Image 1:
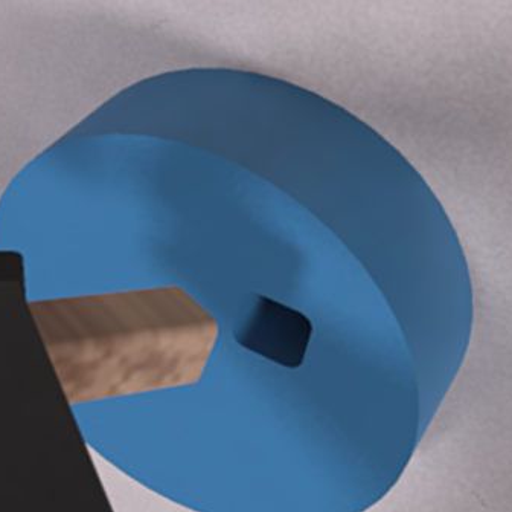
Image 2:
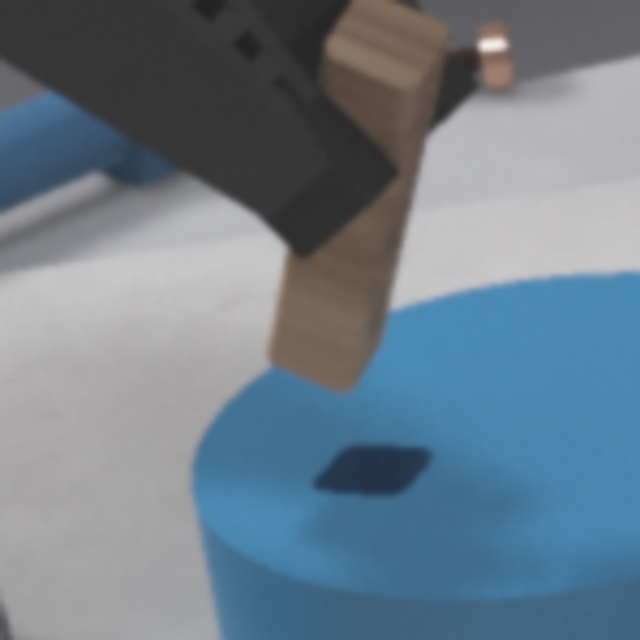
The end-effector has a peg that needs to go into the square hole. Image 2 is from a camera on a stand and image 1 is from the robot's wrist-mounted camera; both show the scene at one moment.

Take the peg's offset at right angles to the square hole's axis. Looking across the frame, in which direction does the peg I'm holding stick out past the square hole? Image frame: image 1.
To the left.

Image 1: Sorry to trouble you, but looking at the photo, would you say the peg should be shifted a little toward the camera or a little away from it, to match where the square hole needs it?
away

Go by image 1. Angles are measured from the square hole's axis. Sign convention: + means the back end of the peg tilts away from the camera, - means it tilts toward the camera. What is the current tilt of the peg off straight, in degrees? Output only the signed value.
-9

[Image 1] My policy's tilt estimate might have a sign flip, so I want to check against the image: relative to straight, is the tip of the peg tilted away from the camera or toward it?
The tip is tilted away from the camera.

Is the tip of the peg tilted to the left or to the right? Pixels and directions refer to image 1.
The tip is tilted to the right.

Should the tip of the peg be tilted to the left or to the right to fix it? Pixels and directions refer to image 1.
The tip should be tilted to the left.
